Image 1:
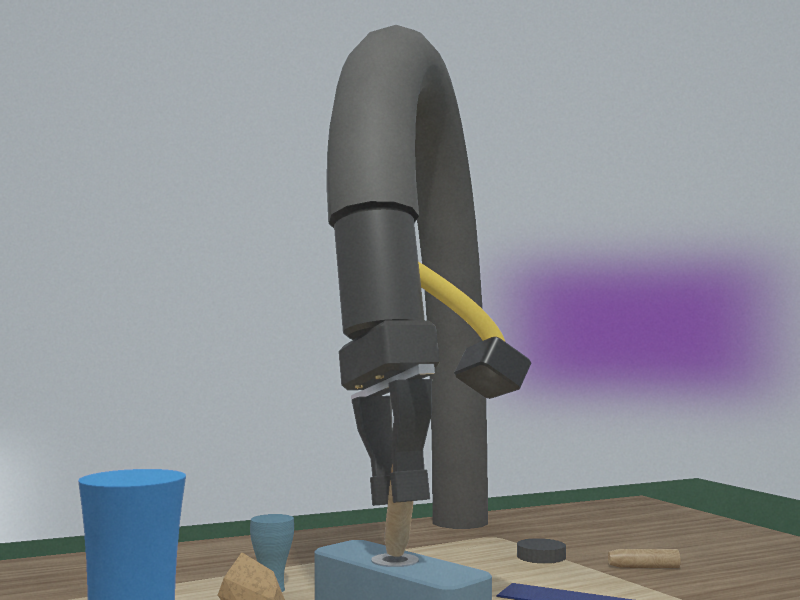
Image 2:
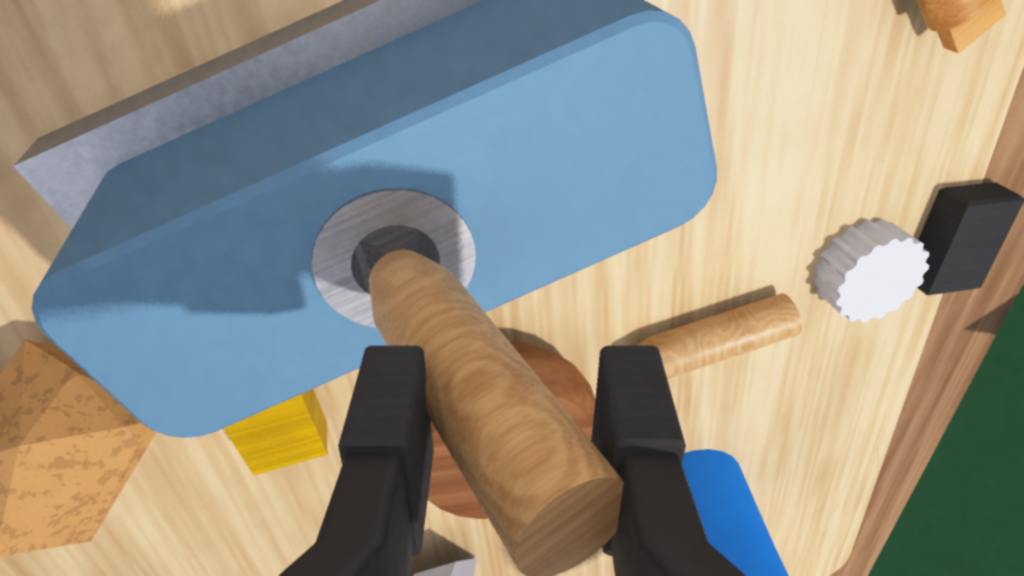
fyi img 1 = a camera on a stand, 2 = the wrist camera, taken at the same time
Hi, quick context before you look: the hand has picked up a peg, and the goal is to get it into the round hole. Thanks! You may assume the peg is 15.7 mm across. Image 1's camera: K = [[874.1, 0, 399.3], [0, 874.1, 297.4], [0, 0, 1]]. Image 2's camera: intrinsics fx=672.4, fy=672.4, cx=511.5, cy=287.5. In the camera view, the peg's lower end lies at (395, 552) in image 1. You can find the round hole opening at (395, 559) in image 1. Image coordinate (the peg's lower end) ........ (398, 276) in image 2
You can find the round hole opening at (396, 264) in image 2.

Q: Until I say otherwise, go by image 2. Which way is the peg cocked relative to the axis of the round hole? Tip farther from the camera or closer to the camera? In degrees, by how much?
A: 1 degree closer

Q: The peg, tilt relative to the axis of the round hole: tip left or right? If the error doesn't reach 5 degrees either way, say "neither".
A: left
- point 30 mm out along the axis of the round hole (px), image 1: (395, 510)
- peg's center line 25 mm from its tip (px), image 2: (455, 357)
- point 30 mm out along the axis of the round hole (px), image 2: (415, 370)
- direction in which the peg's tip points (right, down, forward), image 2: [-0.47, -0.51, 0.73]
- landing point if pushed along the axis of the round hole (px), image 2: (396, 264)
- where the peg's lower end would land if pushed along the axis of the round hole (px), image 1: (395, 559)
